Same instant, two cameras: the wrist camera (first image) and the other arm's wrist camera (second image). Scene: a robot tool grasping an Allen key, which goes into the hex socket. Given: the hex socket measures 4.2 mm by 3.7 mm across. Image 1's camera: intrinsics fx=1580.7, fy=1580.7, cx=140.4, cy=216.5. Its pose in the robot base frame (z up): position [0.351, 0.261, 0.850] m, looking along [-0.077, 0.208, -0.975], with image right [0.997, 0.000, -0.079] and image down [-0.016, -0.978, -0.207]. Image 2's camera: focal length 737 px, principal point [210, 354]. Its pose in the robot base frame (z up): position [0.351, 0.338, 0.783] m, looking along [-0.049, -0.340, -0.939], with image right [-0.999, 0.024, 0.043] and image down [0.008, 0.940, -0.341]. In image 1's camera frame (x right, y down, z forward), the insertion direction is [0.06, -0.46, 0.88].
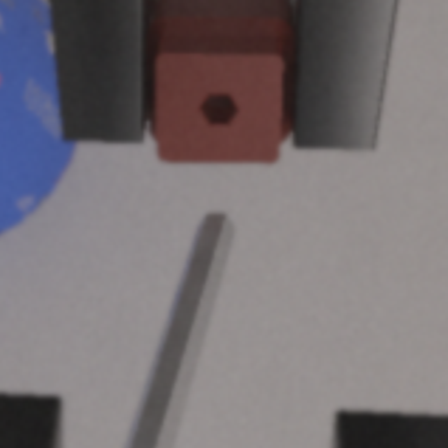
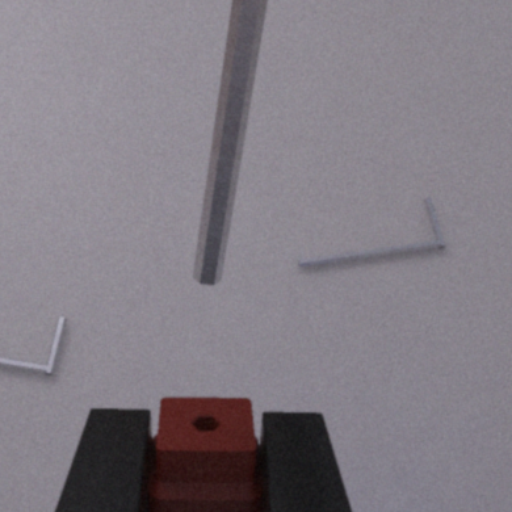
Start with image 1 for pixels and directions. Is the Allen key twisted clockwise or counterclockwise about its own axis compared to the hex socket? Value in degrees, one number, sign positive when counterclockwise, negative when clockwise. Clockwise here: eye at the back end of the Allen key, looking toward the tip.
0

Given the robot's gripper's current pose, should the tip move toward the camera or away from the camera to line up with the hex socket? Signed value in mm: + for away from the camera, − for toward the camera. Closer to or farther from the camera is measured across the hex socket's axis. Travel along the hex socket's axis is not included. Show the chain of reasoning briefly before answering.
Image 1: tip at [217, 226], hex socket at [218, 109]
Image 2: tip at [206, 280], hex socket at [206, 422]
Let g be the gap along the axis, d the offset away from image 1's camera, and s the offset to the right in image 1
s ≈ 0.3 mm
In image 1 it looks 11.9 mm out along the axis: 0.4 g + 0.91 d = 11.9
In image 2 it looks 19.5 mm out along the axis: 0.81 g + 0.58 d + 0.01 s = 19.5
Solving: g = 21.5 mm, d = 3.6 mm
Answer: -3.6

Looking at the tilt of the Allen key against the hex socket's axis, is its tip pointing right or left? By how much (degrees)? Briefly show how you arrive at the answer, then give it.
Tip at [217, 226]
30 mm back along its center line: [167, 388]
If it were straight, that would be at [210, 391]
The difference has a component of 43.7 px left
At about 11.65 px/mm, that's 43.7 / 11.65 = 3.8 mm
Its back end leans asin(3.8 / 30) = 7° that way, so its tip points right
Answer: Right, 7°

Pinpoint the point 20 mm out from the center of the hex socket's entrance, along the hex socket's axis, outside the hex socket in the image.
[215, 189]

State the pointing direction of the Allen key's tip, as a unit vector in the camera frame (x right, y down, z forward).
[0.19, -0.46, 0.87]

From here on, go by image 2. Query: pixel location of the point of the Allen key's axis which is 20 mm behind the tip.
[229, 134]

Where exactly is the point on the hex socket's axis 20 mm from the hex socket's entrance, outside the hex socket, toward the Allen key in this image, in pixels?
[208, 301]

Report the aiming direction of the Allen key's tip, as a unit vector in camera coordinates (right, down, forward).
[-0.14, 0.85, 0.50]

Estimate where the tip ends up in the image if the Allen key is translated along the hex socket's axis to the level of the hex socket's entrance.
[204, 408]

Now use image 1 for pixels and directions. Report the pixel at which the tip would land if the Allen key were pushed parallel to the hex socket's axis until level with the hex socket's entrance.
[220, 138]
